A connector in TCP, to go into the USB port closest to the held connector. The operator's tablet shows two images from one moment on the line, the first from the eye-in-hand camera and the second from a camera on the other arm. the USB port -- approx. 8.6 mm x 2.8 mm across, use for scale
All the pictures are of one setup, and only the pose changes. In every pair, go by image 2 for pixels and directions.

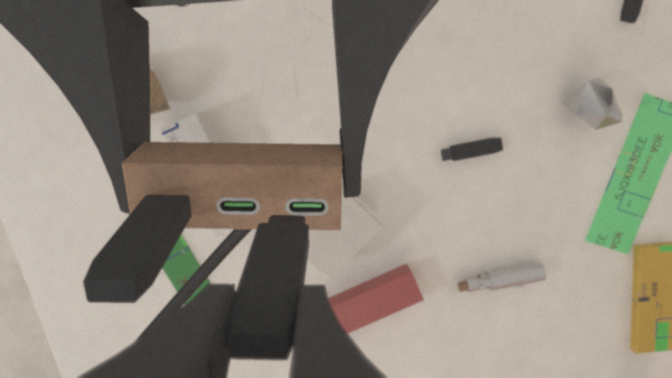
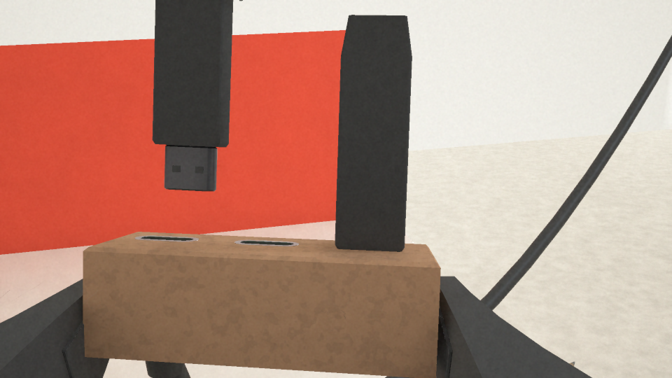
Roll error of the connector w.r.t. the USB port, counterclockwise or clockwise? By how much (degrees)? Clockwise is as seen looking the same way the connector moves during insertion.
0°
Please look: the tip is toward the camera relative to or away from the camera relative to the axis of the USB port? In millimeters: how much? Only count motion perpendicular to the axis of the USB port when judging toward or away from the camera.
toward, 2.1 mm
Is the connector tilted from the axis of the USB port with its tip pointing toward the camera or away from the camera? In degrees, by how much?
away, 1°
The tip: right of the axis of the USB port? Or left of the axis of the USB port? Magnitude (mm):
right, 3.4 mm

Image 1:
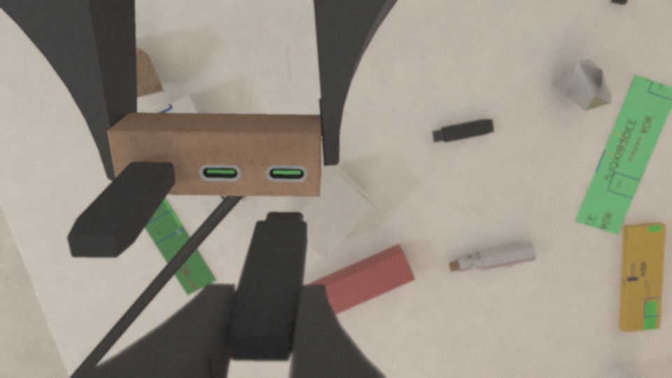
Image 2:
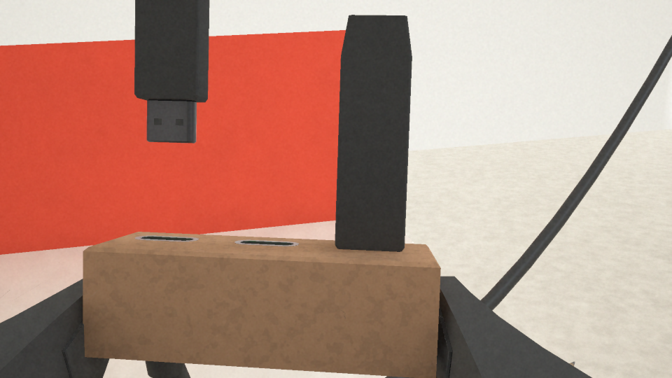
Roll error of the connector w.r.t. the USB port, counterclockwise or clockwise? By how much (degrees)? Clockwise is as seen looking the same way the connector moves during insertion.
0°
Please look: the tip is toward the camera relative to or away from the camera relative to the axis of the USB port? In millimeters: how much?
away, 3.7 mm
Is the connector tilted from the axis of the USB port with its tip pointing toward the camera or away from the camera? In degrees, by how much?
0°
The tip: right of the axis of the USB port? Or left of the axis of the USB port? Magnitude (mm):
right, 0.5 mm

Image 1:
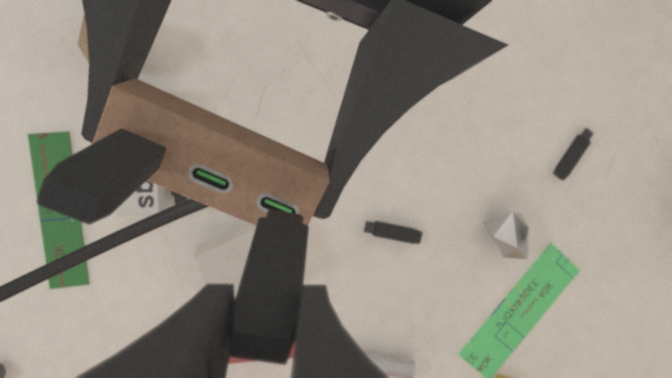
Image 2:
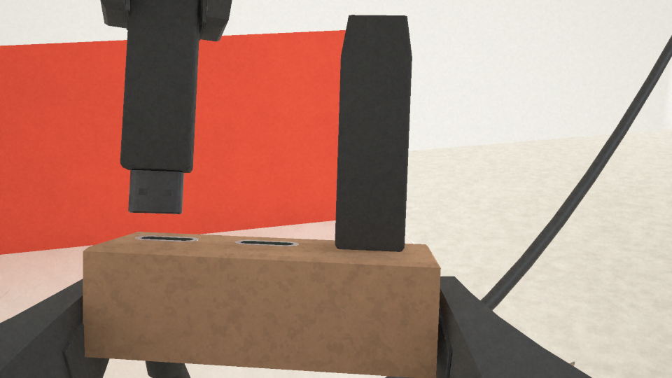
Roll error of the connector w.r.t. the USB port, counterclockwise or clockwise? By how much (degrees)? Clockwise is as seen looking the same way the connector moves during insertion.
counterclockwise, 15°
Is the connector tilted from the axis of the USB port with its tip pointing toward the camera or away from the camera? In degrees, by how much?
toward, 7°
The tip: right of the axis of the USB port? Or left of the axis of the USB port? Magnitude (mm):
left, 1.8 mm

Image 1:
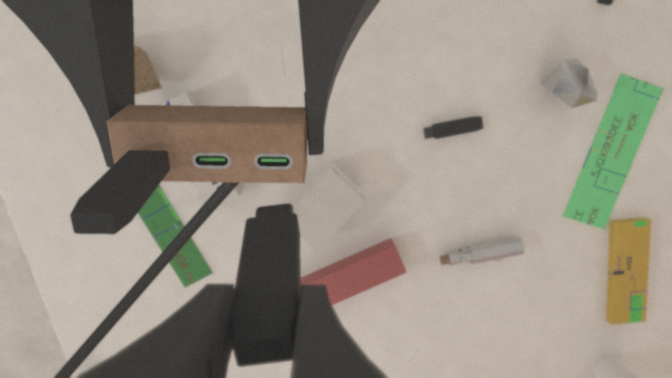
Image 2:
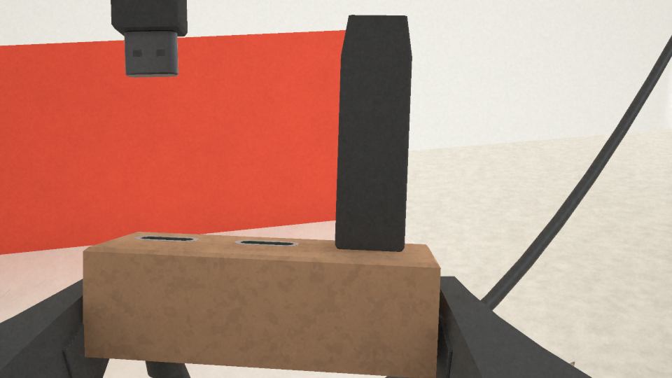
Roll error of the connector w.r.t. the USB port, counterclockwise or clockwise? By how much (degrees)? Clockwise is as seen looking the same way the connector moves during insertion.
counterclockwise, 7°
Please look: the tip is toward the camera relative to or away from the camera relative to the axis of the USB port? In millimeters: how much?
away, 1.9 mm
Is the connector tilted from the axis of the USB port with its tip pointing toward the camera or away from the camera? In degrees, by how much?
toward, 5°
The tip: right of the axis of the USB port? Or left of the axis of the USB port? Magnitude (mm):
left, 2.6 mm
